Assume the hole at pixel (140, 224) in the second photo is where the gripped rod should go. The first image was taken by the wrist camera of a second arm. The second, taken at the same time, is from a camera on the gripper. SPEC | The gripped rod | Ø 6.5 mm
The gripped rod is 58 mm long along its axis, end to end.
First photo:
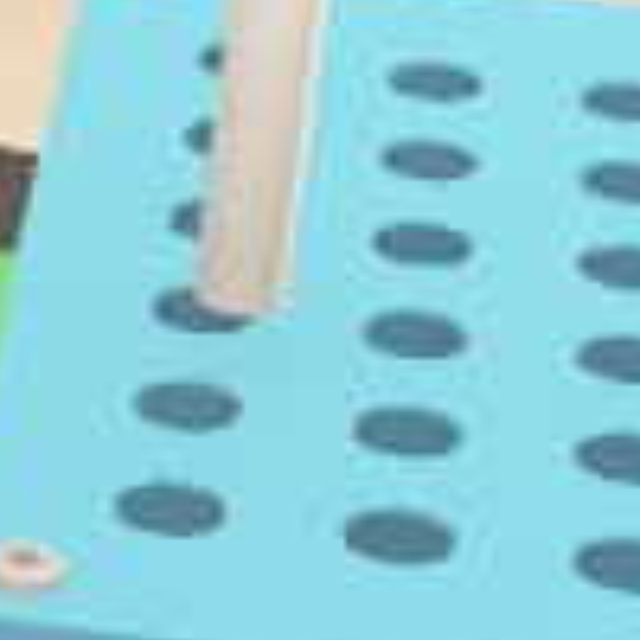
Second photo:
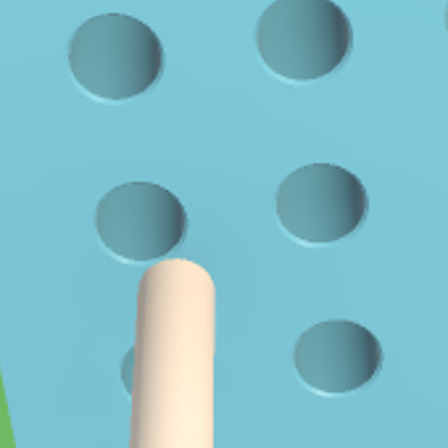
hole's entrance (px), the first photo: [201, 308]
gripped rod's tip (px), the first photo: [238, 295]
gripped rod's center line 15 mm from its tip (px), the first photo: [264, 101]
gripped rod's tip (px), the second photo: [176, 292]
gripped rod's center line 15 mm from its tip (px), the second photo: [173, 390]
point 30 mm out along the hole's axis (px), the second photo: [129, 424]
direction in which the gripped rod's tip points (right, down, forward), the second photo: [0.01, -0.63, 0.78]
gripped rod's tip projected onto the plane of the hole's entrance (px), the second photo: [177, 269]
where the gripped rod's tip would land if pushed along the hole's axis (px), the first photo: [231, 341]
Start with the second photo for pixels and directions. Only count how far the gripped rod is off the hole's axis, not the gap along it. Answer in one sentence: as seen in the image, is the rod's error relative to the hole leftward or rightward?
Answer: Its error is rightward.
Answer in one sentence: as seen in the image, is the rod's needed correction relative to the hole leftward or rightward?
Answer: Its needed correction is leftward.
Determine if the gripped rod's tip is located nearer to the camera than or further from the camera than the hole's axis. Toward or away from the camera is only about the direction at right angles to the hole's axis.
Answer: further
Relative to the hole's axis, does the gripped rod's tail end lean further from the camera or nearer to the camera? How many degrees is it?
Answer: 0°
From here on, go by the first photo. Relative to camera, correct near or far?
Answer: Far
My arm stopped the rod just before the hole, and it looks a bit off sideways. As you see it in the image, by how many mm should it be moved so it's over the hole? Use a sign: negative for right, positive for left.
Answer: +2.5 mm
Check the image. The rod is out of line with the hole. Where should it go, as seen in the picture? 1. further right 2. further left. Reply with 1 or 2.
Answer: 2
